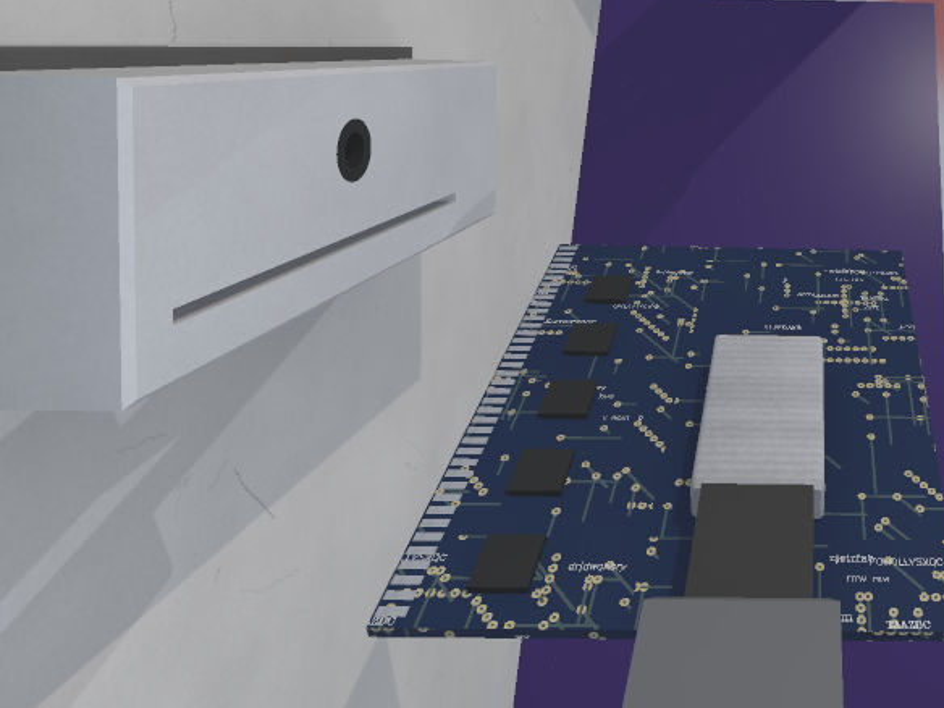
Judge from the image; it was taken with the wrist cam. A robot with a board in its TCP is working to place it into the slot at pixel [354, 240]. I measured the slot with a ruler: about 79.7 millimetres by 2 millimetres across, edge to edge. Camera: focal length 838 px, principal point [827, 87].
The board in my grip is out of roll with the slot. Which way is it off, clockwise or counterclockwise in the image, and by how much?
Counterclockwise, by 20°.

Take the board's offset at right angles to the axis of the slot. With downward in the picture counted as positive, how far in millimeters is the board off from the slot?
+22.7 mm

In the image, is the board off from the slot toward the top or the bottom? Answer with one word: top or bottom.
bottom
